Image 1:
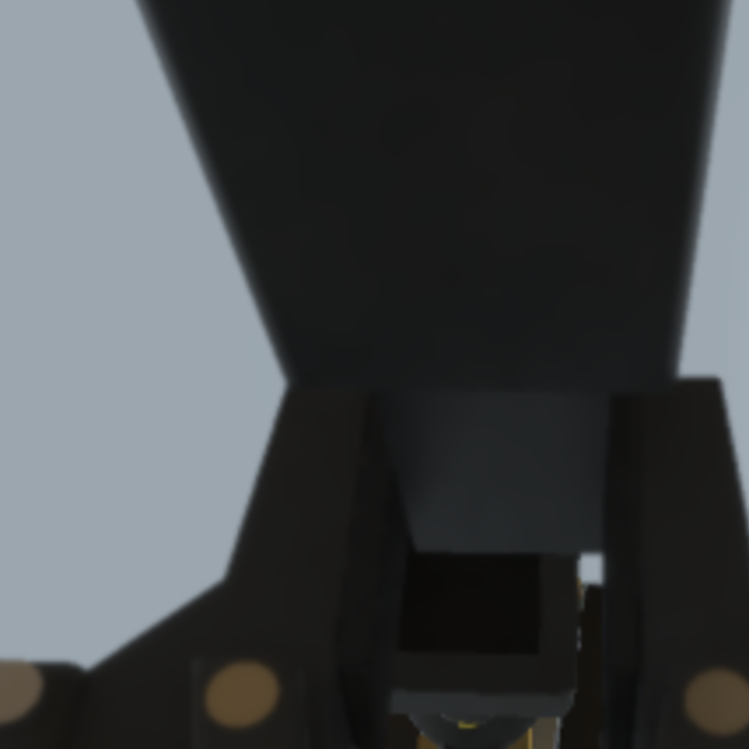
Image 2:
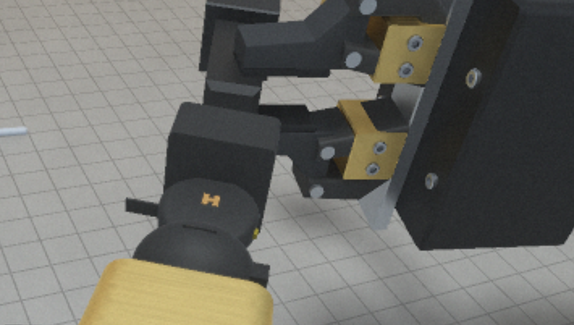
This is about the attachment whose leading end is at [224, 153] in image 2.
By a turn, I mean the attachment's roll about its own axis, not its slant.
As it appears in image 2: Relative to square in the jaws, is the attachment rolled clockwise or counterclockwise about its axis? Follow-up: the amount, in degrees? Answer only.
4.9° clockwise
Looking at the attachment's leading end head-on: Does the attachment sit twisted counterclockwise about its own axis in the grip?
Yes
